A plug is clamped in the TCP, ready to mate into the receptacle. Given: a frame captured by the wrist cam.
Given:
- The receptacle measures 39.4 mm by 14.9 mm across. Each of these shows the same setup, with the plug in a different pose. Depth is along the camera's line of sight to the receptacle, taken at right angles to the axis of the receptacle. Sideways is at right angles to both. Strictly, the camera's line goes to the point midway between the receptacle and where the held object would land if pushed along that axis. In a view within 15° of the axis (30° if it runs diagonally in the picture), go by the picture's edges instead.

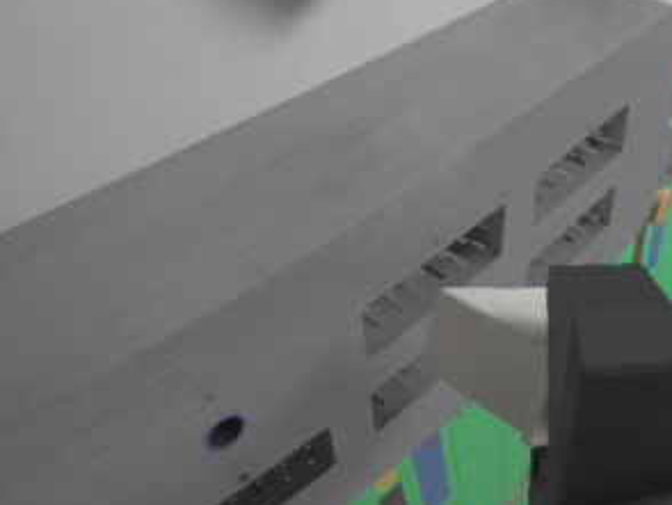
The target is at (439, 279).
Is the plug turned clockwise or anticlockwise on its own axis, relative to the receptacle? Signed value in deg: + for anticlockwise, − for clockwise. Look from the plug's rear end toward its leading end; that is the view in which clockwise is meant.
-31

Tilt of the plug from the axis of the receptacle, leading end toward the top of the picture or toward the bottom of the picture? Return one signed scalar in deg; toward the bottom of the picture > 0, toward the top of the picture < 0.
2

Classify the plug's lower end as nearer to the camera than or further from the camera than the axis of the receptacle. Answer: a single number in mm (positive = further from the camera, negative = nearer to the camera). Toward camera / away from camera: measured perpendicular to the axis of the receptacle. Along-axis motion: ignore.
0

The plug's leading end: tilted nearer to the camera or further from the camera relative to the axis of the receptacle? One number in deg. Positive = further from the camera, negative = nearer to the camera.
18
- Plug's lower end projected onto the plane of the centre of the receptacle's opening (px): (439, 279)

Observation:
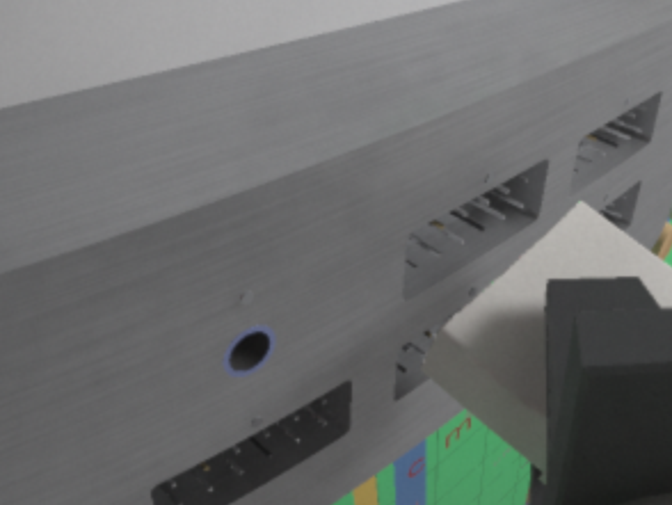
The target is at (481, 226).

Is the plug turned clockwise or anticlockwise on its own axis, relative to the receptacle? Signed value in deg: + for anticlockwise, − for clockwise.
9

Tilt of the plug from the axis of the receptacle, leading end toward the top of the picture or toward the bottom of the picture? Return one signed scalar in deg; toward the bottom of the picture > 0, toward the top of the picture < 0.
-10

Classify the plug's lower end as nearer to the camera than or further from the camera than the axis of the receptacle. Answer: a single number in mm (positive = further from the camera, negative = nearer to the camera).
-5

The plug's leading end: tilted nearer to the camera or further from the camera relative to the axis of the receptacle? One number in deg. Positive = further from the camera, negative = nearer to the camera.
-15
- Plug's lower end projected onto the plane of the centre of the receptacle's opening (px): (452, 251)

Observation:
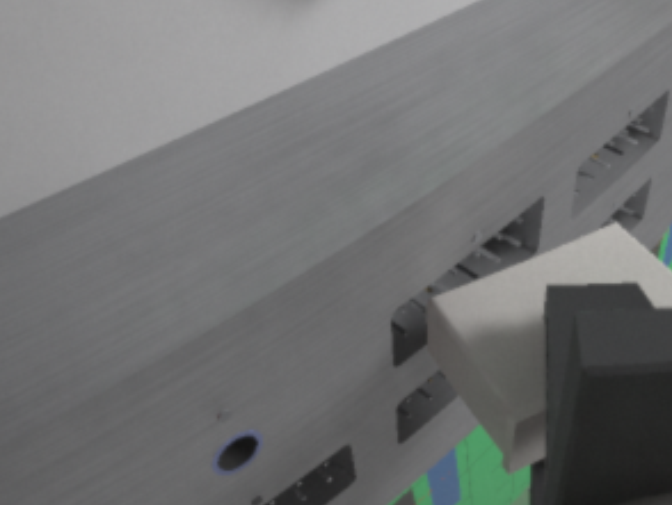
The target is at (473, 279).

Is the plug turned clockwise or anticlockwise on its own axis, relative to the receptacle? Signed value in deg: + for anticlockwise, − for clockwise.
0

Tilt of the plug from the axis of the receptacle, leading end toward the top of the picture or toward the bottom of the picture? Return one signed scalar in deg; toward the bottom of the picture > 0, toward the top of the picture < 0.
-15

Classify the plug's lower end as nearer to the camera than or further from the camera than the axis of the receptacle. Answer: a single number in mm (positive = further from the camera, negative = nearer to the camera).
6

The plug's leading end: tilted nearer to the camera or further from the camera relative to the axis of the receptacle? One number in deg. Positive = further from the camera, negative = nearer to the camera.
13
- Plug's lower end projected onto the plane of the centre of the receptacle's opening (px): (496, 269)

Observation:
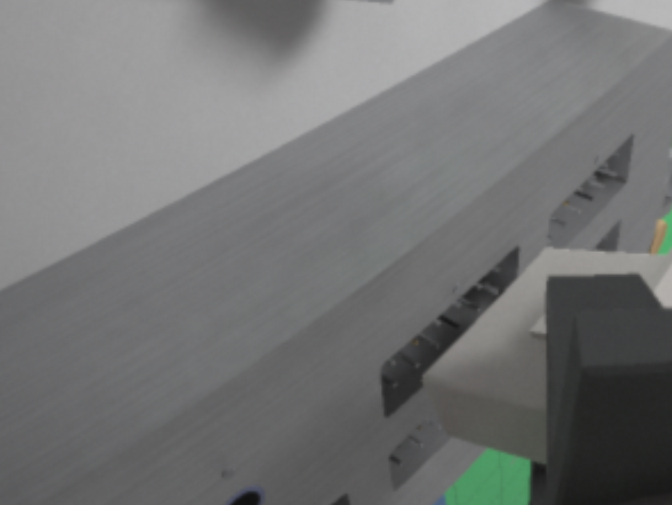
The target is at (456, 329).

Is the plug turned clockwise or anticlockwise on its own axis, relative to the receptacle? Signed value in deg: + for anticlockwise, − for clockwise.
2

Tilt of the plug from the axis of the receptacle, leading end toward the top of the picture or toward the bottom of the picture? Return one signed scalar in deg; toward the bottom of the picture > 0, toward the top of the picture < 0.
13

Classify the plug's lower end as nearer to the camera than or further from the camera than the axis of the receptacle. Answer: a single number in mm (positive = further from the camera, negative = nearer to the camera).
2

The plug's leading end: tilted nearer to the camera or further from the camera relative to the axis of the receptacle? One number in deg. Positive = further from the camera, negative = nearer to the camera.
17
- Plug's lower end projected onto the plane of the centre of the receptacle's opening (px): (466, 319)

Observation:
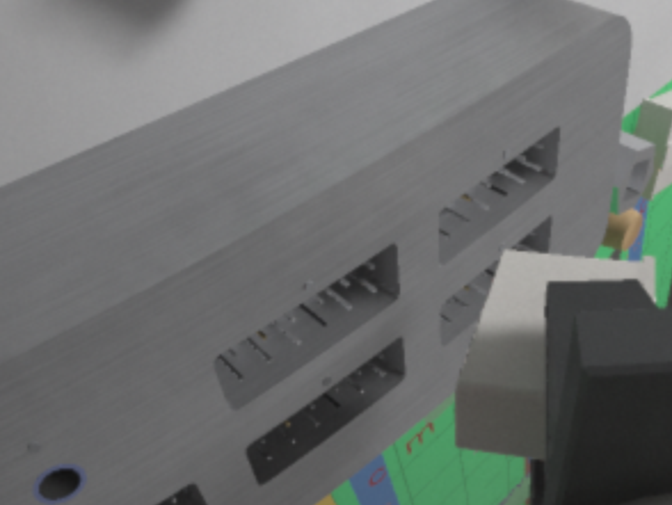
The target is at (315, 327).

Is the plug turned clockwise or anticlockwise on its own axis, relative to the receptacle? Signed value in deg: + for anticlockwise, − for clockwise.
-11

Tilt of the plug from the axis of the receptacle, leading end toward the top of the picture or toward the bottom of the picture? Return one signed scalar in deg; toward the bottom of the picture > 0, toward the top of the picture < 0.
25

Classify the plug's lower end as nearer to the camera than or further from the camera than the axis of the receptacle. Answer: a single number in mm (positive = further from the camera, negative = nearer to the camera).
9

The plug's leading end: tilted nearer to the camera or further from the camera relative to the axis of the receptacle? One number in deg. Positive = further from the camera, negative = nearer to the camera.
-13
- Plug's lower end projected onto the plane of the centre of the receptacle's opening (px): (389, 280)

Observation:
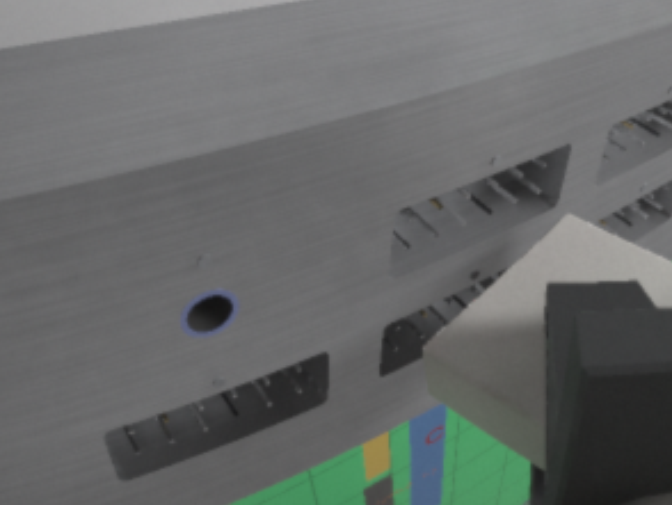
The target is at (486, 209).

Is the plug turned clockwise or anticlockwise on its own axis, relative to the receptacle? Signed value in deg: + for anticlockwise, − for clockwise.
11

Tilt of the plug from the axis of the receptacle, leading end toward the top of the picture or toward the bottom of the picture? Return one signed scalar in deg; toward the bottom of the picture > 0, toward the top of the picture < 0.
10

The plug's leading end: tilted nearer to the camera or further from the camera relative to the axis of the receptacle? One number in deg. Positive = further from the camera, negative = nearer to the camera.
-3
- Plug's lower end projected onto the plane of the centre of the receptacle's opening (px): (466, 270)

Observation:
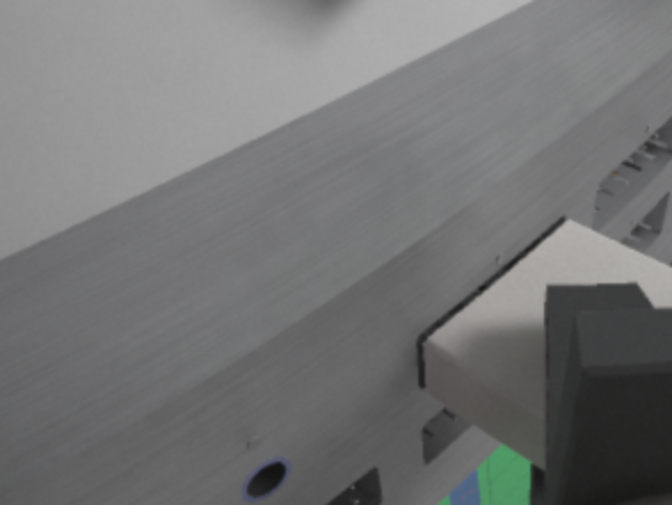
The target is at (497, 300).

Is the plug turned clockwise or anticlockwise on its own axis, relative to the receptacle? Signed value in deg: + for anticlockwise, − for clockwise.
0

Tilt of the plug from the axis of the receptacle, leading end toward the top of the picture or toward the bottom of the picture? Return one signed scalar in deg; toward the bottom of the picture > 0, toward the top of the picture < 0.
0

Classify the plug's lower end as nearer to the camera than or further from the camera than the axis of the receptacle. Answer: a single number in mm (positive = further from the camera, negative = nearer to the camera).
0

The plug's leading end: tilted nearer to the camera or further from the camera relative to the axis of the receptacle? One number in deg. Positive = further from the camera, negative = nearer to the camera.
0
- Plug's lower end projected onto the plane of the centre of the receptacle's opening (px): (497, 300)

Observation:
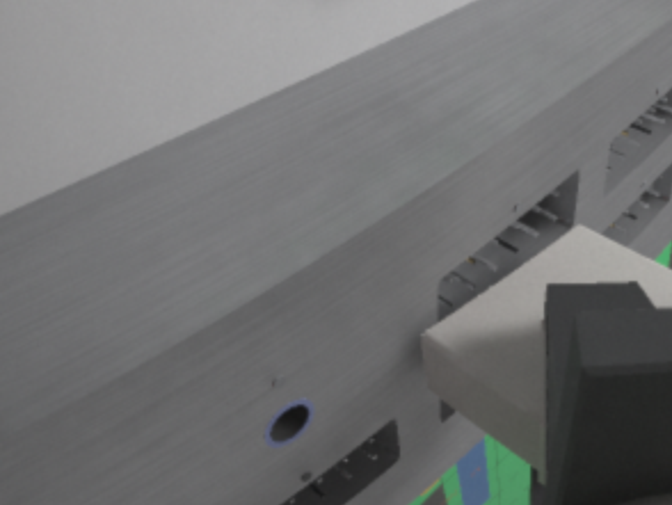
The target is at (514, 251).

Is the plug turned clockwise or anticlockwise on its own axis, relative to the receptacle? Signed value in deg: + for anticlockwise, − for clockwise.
0

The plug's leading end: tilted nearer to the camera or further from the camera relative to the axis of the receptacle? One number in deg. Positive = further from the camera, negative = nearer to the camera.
7
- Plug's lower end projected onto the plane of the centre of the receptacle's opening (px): (492, 295)
